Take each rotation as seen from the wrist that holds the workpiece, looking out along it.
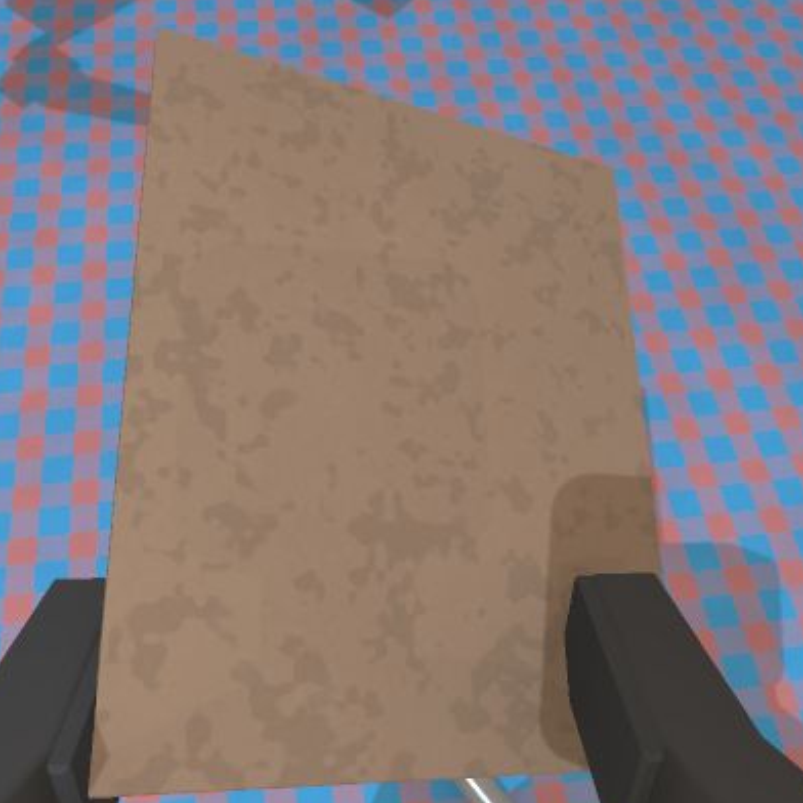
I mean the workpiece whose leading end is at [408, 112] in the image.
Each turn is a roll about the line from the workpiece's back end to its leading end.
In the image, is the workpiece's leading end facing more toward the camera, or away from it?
Away
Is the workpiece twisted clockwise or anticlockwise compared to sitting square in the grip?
Clockwise
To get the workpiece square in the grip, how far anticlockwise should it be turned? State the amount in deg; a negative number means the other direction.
21
